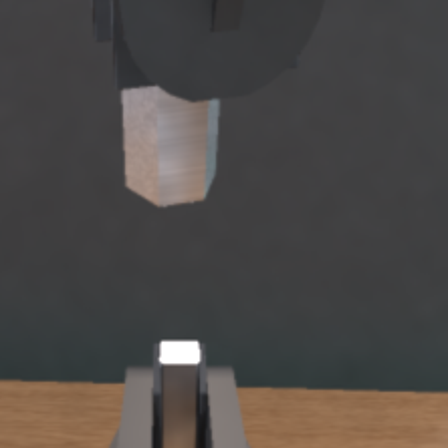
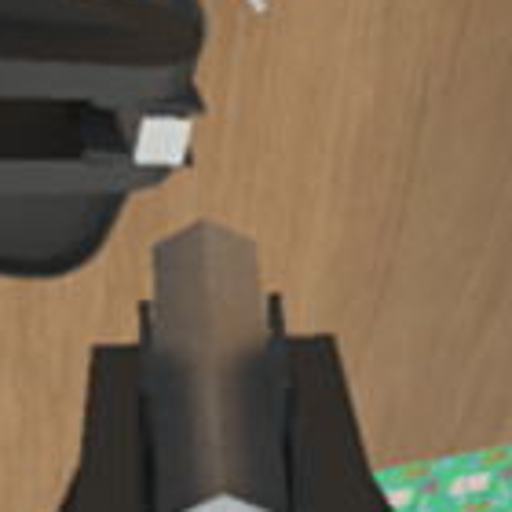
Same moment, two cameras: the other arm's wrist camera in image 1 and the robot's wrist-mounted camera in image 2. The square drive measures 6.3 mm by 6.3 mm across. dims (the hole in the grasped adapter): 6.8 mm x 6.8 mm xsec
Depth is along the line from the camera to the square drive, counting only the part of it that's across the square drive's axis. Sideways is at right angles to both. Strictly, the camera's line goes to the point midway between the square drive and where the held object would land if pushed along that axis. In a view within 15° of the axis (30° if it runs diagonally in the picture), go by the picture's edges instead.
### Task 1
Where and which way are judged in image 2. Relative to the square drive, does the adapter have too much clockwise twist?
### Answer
No.
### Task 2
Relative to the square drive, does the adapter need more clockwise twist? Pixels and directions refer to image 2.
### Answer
Yes.
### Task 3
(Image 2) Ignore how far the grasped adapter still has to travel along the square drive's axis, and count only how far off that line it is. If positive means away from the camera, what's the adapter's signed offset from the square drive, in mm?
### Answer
-3.2 mm
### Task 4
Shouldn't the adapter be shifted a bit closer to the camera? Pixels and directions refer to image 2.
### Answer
No
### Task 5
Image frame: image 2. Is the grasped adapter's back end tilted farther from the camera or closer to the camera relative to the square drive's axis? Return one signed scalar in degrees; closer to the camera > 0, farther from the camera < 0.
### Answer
+7
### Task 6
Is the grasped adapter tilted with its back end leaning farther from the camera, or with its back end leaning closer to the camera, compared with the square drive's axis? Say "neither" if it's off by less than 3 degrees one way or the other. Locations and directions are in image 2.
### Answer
closer
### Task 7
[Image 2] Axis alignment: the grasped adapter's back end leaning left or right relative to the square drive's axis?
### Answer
left
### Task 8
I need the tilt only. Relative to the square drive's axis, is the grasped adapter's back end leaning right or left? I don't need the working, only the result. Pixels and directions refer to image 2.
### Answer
left
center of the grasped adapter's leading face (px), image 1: [171, 181]
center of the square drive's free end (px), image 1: [179, 352]
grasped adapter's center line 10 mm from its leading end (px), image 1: [171, 116]
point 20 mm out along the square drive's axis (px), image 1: [181, 242]
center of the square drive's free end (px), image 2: [163, 141]
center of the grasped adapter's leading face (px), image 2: [204, 266]
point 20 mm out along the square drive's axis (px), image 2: [203, 226]
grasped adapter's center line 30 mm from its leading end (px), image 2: [217, 440]
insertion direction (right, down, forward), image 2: [-0.24, -0.64, 0.73]
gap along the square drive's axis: 30.8 mm
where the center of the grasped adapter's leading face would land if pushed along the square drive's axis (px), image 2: [140, 128]
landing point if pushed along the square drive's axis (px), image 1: [170, 362]
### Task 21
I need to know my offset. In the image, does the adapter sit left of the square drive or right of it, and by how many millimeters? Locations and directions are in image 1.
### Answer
Left of it, 1.6 mm
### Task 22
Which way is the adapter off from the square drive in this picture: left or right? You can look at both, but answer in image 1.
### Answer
left
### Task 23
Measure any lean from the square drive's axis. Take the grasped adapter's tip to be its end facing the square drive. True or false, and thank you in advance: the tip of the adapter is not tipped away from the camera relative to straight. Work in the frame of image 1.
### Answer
False
